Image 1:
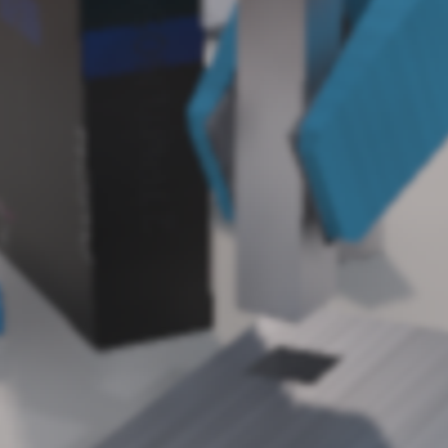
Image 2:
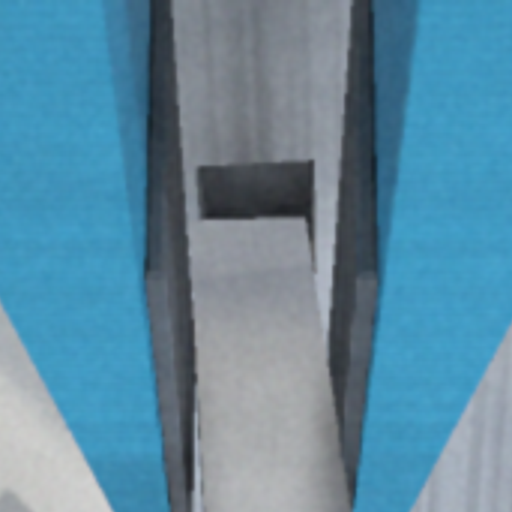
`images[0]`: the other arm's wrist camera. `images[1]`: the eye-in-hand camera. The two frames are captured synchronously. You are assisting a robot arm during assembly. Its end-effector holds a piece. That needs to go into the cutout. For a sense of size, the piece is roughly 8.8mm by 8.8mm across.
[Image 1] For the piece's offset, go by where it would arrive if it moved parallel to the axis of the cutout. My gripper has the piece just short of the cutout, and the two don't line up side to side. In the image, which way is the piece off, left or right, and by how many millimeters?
Left, 1 mm

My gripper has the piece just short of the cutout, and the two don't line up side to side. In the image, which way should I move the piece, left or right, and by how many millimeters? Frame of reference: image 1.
Right, 1 mm

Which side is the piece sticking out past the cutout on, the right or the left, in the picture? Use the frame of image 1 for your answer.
left

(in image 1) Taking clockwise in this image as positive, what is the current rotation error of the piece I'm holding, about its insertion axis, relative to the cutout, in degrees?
+3°

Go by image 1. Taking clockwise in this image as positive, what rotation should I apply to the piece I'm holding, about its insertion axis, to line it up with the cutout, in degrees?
-3°

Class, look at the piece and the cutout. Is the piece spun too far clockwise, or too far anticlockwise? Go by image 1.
clockwise

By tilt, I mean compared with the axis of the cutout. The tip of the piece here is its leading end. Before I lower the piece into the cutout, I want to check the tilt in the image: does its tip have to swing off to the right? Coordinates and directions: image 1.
Yes
